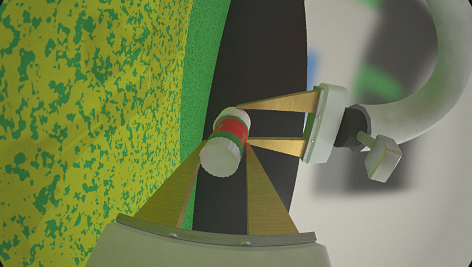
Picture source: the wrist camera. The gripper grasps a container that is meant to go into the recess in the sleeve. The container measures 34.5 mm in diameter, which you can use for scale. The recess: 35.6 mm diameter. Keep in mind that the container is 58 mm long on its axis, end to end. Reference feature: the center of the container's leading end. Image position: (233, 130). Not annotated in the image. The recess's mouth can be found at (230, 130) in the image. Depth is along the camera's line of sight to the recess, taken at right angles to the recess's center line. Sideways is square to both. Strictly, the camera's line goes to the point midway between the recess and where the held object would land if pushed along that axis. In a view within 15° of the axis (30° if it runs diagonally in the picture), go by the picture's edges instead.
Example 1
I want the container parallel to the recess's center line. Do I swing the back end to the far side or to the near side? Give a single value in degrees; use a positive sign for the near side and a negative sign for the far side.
-1
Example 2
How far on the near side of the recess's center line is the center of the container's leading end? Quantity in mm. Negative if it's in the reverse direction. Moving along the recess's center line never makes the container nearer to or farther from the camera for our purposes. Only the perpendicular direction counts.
1.5
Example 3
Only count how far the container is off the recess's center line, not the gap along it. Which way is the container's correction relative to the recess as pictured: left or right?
Left
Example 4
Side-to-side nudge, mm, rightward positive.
-3.5 mm
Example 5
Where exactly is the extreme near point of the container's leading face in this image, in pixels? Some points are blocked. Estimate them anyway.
(239, 119)
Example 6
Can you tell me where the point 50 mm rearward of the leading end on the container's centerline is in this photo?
(220, 156)
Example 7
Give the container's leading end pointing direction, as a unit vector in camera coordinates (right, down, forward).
[0.20, -0.44, 0.87]
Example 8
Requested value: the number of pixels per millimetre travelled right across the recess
0.9
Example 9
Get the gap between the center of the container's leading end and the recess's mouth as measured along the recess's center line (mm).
0.5 mm
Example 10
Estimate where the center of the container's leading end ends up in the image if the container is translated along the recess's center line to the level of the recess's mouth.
(233, 130)
